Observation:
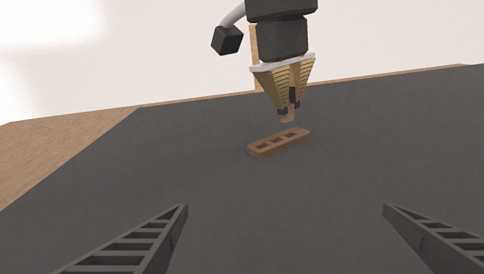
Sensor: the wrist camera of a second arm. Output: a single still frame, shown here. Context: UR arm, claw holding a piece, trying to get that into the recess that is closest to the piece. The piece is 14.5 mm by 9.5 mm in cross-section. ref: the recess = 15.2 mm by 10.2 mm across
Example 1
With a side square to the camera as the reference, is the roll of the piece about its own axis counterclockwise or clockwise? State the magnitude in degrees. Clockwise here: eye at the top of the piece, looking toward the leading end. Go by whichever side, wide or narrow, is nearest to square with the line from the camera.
Hard to tell from this view: probably between 42 degrees clockwise and 3 degrees clockwise. A closer look or another angle would help.

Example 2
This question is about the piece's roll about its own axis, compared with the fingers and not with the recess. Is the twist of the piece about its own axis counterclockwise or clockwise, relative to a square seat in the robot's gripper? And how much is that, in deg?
Unclear from this view: probably between 33 degrees clockwise and 6 degrees counterclockwise. I'd look again from closer, or from another side.

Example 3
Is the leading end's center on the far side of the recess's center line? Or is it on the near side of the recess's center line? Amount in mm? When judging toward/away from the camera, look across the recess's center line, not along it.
Can't tell exactly from this view: probably between 8.0 mm to the near side and 6.0 mm to the far side. A closer look or another angle would help.

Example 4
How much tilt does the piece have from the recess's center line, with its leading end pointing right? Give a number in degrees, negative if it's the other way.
-5

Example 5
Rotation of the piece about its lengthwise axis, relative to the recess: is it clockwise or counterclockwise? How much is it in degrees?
Hard to tell from this view: probably between 9 degrees clockwise and 30 degrees counterclockwise. I'd look again from closer, or from another side.

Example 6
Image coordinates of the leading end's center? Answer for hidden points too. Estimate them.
(287, 121)

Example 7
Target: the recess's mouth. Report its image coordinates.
(290, 134)

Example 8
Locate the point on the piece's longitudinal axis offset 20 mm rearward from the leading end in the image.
(287, 105)

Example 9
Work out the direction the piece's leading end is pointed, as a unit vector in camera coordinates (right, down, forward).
[0.02, 0.94, 0.33]

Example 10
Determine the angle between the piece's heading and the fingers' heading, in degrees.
7 degrees

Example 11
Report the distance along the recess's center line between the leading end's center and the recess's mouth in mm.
16.0 mm

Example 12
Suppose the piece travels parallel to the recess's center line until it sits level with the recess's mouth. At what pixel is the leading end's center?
(287, 133)
